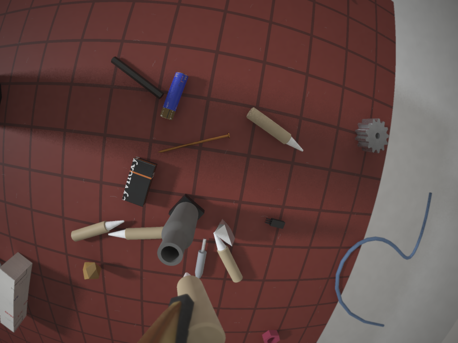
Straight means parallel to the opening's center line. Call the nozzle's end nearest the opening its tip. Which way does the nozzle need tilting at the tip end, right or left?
Right
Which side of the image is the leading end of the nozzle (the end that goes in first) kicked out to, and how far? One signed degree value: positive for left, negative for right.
6.0°
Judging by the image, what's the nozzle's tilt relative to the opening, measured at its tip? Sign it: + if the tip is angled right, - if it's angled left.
-6.0°
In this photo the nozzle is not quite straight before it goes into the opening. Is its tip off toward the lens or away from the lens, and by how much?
Away from the lens, 15.7°
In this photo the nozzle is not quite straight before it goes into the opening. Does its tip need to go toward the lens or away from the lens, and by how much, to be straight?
Toward the lens, 15.7°
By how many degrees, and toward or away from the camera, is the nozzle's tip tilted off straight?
15.7 degrees, away from the camera.
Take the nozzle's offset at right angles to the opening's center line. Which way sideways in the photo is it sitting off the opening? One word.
right
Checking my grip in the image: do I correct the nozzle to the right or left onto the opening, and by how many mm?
Left, 14.1 mm
